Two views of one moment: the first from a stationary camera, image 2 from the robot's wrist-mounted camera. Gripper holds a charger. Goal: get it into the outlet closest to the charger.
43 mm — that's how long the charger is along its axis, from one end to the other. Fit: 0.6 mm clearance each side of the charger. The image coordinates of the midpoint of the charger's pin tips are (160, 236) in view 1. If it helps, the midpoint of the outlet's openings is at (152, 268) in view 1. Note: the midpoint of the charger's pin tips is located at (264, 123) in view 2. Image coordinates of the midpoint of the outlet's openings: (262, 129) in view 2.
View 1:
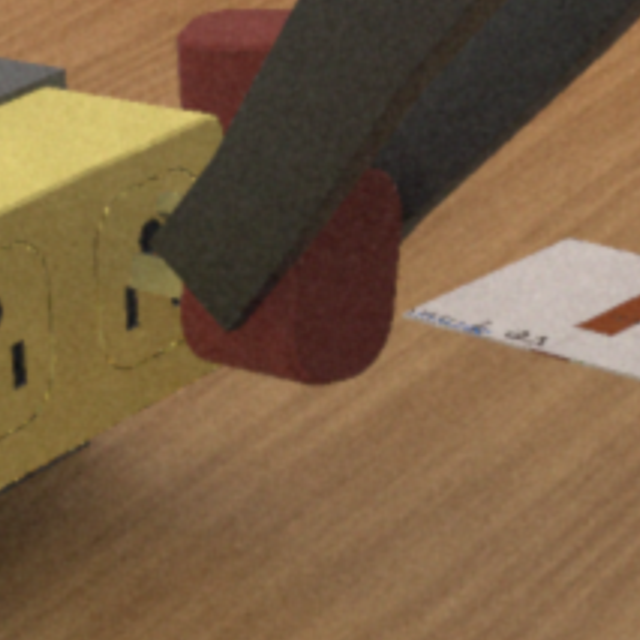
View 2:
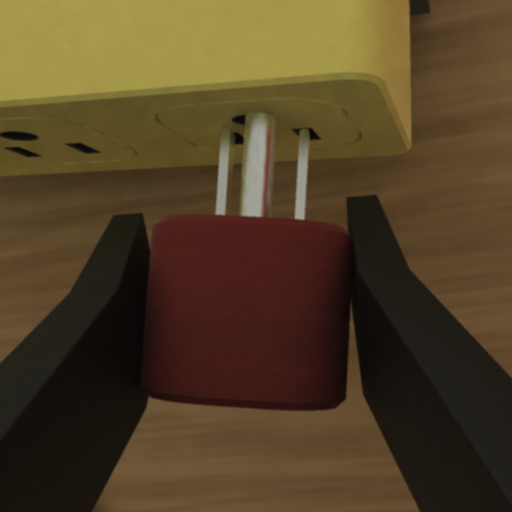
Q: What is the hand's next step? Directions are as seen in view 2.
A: Tilt the charger's back end 3° to the right, pivoting on its tip. Turn it 12° anticlockwise, as seen from its back end. Shift the charger 5.7 mm further from the camera. Then guide it straight in.
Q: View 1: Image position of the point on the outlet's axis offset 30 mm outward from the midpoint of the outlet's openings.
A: (290, 294)
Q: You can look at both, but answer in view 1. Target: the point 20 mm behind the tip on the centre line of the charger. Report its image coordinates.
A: (247, 255)
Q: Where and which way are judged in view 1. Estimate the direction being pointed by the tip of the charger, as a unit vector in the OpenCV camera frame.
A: [-0.86, -0.11, 0.50]
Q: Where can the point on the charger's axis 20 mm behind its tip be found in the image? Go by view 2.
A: (256, 248)
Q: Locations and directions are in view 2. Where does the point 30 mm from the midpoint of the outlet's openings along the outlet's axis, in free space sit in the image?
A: (261, 310)
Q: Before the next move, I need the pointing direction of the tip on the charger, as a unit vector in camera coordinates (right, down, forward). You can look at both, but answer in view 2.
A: [0.06, -0.99, 0.11]
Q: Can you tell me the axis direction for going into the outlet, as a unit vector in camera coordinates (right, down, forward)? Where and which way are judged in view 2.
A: [0.01, -0.99, 0.12]
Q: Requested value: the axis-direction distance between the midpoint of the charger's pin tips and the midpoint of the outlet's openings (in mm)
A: 0.6
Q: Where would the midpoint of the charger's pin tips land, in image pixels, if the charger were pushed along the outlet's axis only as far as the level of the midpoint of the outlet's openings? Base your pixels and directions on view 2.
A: (264, 120)
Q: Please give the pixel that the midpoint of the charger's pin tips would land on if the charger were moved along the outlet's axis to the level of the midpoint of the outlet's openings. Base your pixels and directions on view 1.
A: (157, 236)
